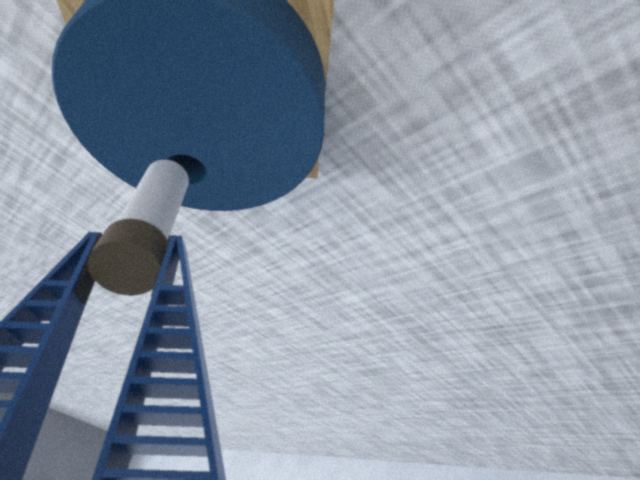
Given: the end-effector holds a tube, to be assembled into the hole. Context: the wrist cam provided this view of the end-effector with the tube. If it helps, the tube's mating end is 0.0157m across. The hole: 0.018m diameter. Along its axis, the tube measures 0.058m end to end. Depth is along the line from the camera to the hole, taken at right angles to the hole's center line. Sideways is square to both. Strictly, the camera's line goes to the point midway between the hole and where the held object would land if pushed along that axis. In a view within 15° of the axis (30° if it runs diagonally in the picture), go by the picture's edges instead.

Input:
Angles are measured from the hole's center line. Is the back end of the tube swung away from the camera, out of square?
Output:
No

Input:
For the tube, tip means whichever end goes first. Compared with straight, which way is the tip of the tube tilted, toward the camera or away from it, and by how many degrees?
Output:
Away from the camera, 20°

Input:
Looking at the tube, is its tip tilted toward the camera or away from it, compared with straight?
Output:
away

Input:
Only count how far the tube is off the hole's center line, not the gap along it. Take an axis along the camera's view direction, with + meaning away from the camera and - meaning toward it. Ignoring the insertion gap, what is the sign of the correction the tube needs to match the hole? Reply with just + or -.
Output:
+

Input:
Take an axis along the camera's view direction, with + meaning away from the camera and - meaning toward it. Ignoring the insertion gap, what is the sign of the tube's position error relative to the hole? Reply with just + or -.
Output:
-

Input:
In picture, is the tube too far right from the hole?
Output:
No

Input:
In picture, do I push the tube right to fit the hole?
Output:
Yes
